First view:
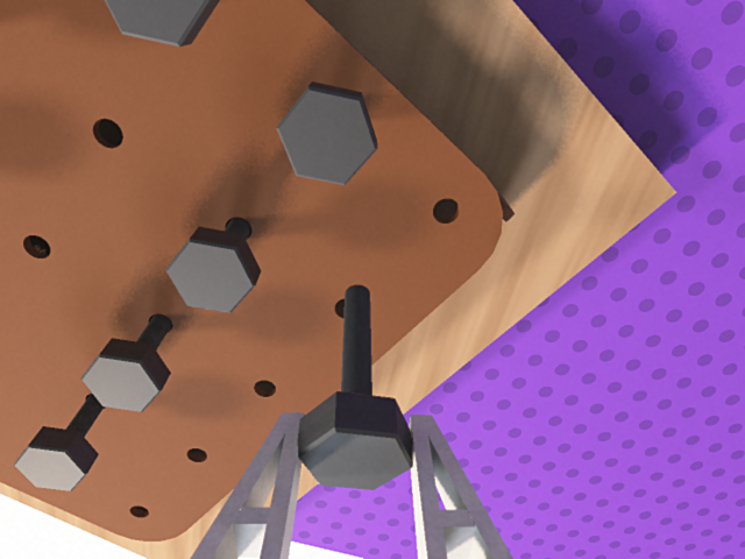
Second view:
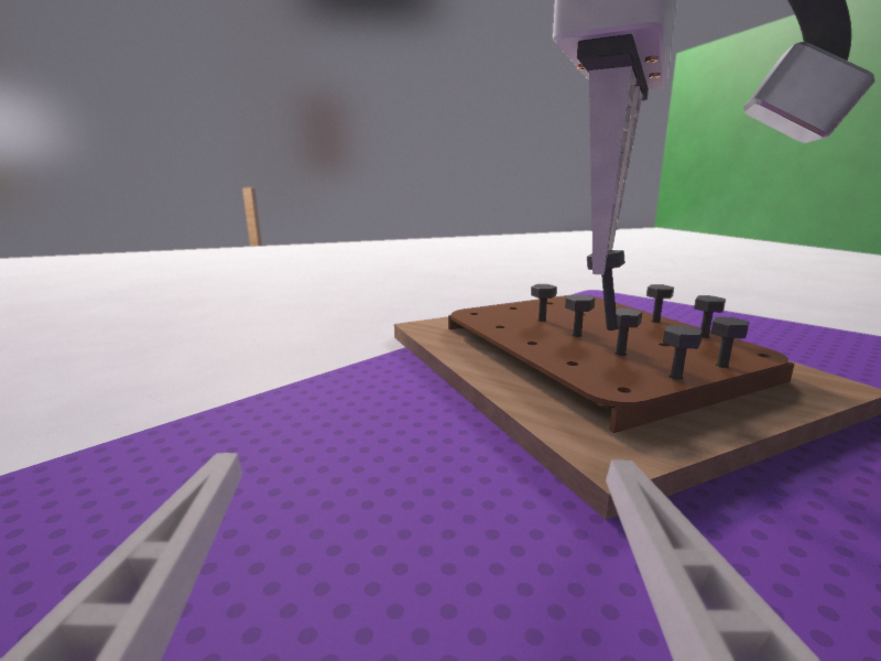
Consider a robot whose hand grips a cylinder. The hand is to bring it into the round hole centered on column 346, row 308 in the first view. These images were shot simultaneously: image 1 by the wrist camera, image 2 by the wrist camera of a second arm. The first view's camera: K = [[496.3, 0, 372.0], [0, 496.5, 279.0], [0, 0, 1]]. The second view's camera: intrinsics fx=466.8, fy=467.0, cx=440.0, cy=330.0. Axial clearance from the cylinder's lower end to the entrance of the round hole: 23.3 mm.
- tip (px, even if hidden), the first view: (357, 292)
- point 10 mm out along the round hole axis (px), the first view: (345, 329)
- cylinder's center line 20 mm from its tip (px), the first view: (356, 363)
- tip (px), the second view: (612, 329)
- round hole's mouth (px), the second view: (572, 363)
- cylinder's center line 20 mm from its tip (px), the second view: (608, 291)
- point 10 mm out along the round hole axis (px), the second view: (573, 346)
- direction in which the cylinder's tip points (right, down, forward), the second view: [0.18, 0.95, 0.24]
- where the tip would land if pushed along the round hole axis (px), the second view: (607, 371)
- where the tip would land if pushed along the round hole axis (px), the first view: (359, 246)

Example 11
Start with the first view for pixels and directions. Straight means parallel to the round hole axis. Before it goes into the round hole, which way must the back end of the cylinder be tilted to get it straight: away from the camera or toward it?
The back end must be tilted 10.2° toward the camera.

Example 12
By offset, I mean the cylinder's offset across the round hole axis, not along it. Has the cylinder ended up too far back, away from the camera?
No

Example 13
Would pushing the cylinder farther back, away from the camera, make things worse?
No

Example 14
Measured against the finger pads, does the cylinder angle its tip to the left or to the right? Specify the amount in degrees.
left, 0.9°
